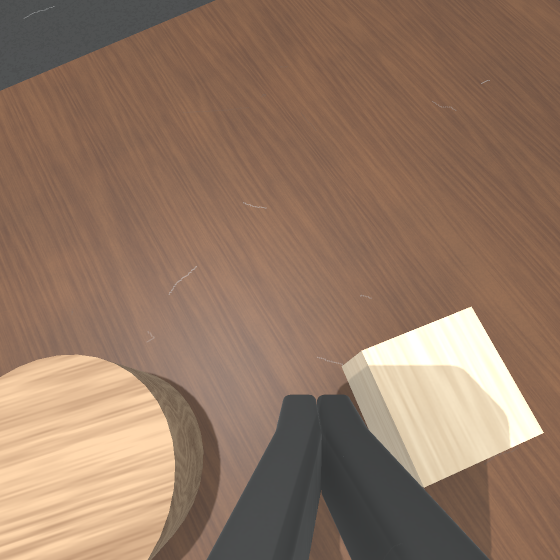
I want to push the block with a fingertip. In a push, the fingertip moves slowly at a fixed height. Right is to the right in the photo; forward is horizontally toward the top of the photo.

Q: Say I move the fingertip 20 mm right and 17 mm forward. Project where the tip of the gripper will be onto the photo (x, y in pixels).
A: (380, 368)

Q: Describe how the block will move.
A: It slides, and turns clockwise by about 20° (seen from above).
